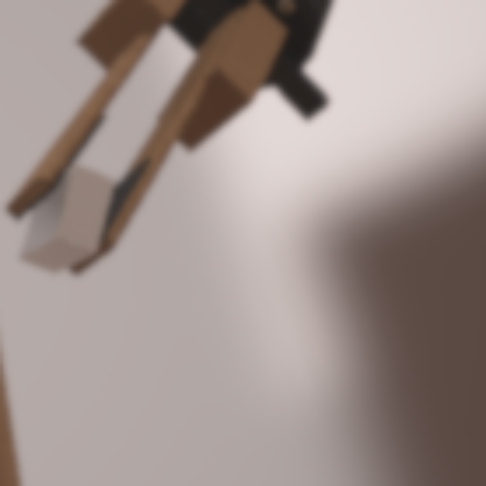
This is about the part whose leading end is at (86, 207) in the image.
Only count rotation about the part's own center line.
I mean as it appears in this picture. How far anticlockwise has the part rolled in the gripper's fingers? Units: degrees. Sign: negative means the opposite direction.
23
